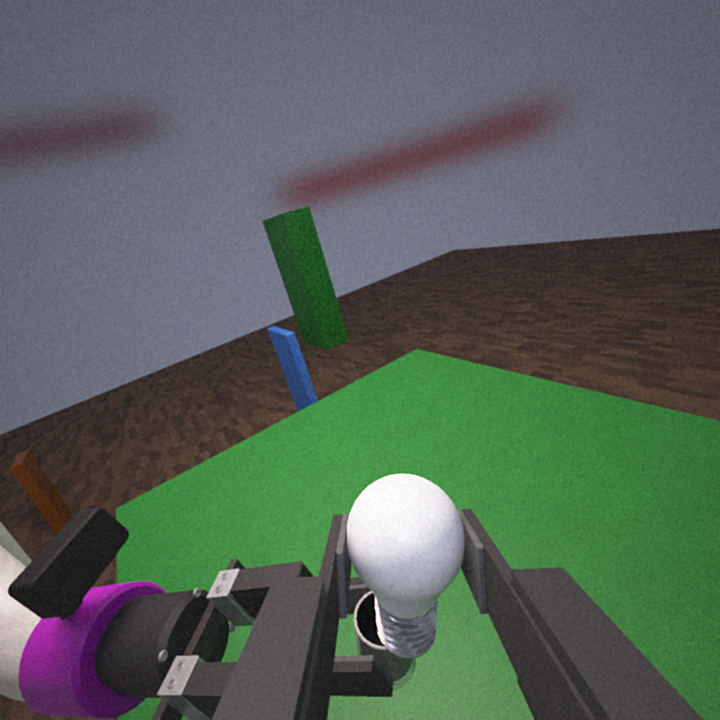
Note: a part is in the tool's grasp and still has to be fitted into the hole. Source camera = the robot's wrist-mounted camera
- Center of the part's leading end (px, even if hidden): [406, 628]
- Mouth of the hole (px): [384, 616]
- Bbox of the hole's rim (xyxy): [356, 590, 412, 646]
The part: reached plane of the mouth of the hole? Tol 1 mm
No
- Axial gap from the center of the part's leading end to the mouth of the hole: 9 mm
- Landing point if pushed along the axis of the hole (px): [407, 641]
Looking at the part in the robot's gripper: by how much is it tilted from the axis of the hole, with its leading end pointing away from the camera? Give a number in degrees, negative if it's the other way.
0
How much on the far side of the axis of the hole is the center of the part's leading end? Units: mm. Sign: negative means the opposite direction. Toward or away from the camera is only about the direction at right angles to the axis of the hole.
-11
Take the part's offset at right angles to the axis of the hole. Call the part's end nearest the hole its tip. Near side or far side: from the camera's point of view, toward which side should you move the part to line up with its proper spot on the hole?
Far side
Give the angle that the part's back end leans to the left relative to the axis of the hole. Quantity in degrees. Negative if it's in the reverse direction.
0
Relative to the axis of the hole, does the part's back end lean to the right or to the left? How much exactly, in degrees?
0°
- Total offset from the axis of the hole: 15 mm
